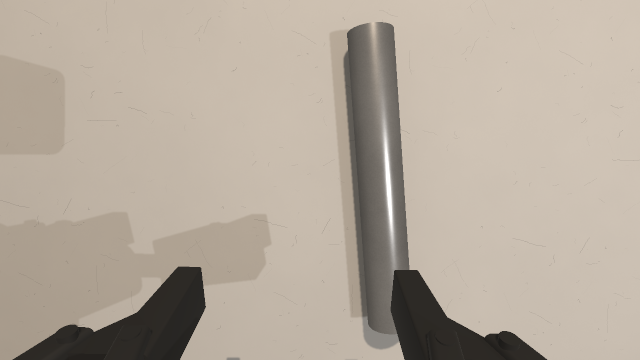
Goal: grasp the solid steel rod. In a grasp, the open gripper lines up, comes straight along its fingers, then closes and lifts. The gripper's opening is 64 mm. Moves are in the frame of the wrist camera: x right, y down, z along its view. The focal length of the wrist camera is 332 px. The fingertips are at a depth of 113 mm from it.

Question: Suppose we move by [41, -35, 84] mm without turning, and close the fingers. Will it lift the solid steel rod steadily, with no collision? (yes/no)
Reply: yes

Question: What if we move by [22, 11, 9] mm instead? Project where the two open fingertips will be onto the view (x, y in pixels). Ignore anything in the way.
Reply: [272, 309] and [447, 312]

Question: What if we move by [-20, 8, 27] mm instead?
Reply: [178, 286] and [330, 288]
